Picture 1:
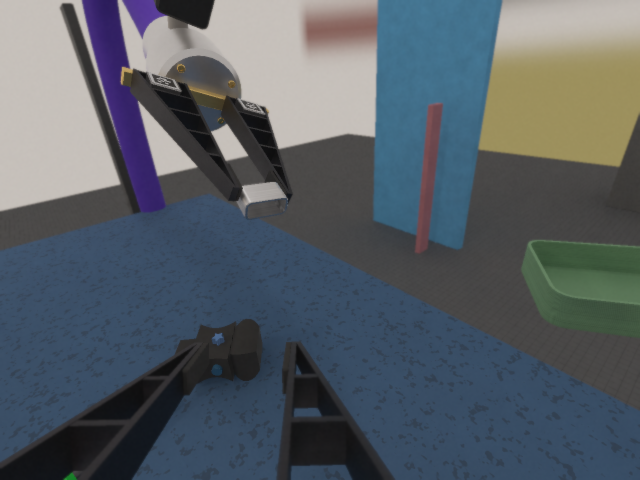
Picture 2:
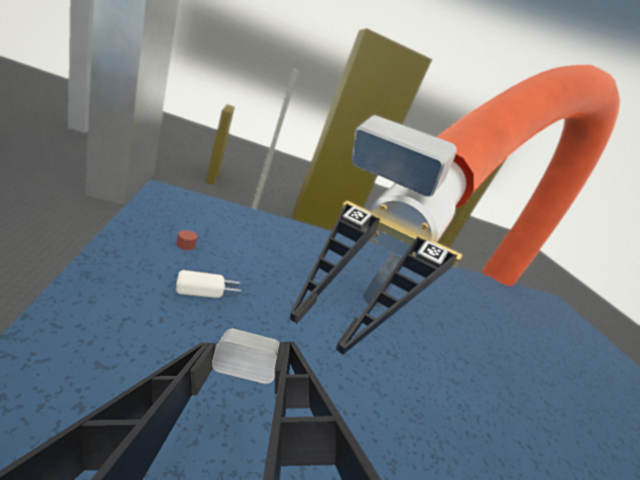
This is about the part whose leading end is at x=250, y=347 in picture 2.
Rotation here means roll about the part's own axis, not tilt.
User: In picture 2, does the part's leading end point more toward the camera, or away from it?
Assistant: Away
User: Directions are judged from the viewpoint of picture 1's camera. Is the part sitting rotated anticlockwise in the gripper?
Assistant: Yes
